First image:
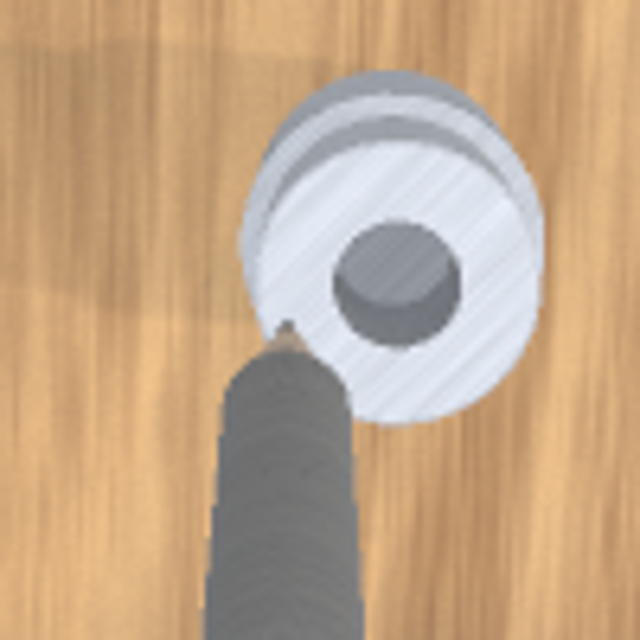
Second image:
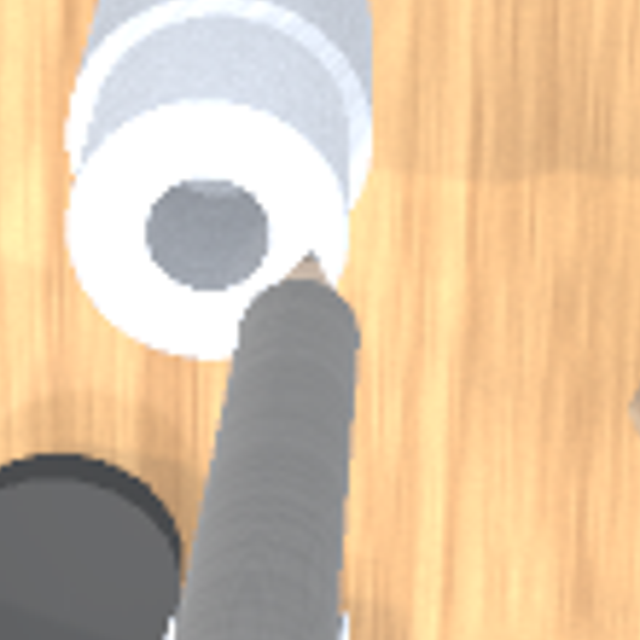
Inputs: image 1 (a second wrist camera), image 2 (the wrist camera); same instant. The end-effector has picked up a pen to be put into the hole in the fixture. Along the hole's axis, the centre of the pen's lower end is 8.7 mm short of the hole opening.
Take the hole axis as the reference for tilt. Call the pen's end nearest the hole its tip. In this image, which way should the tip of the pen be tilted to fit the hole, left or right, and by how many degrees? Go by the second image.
Left, 2 degrees
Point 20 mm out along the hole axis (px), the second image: [194, 339]
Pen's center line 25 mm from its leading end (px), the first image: [285, 436]
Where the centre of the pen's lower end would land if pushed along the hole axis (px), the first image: [290, 306]
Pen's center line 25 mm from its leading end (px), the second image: [295, 359]
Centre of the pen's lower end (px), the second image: [310, 256]
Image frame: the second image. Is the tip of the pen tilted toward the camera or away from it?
away
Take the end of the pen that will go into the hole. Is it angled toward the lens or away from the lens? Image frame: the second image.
Away from the lens
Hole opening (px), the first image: [397, 285]
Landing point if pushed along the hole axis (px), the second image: [312, 213]
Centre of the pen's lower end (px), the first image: [287, 326]
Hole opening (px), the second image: [207, 234]
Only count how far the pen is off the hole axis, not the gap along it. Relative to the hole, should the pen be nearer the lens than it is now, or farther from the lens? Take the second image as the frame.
Farther
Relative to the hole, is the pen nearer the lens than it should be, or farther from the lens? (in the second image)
Nearer
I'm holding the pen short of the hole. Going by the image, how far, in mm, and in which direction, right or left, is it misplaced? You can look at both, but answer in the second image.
9 mm, right
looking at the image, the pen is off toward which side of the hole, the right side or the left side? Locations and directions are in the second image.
the right side
